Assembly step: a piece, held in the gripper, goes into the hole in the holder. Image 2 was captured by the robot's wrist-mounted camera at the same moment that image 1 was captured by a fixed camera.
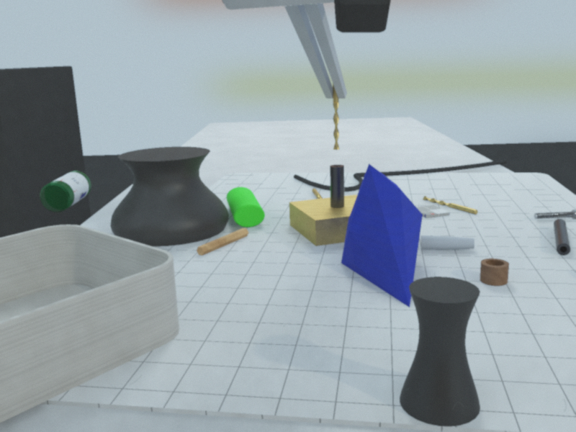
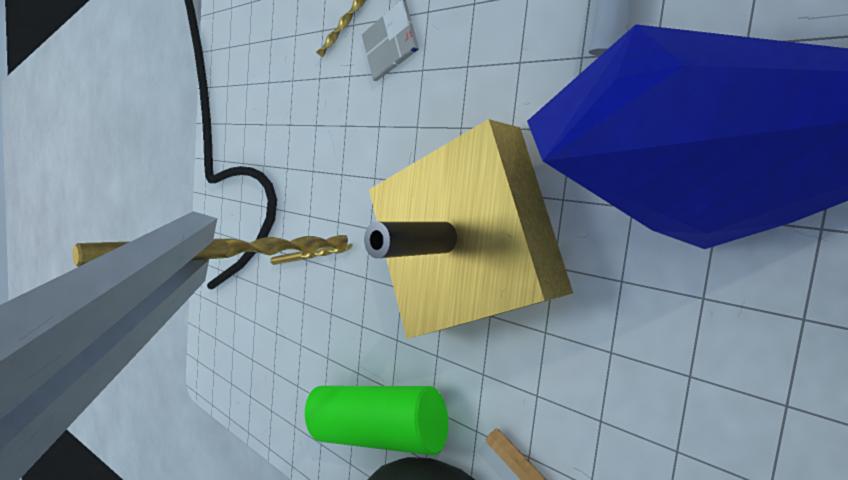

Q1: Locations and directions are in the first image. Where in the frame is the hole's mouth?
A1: (337, 165)

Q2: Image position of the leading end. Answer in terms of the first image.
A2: (336, 149)

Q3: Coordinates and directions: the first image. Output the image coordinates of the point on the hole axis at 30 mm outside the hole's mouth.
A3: (336, 133)

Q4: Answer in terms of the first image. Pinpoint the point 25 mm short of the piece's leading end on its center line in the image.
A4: (336, 122)

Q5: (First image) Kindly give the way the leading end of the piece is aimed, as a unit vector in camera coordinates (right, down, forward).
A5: [0.03, 0.96, 0.26]

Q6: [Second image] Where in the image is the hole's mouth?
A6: (376, 240)

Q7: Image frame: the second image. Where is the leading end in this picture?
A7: (345, 242)

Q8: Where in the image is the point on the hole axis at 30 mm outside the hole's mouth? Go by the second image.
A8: (306, 242)

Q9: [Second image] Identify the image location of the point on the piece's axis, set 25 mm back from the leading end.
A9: (280, 245)

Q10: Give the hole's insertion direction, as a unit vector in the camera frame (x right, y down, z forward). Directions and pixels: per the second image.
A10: [0.66, -0.03, 0.75]

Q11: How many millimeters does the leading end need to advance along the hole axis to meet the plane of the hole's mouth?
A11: 15.0 mm

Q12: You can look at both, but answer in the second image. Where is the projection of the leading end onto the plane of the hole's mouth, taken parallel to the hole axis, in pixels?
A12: (377, 241)

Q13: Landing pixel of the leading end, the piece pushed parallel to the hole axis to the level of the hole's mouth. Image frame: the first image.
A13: (336, 165)

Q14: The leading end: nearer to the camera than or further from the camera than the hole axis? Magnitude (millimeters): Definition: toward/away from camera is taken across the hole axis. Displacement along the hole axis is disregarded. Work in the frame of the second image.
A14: 0.6 mm nearer

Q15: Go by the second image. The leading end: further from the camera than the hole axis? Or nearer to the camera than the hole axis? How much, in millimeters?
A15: 0.6 mm nearer
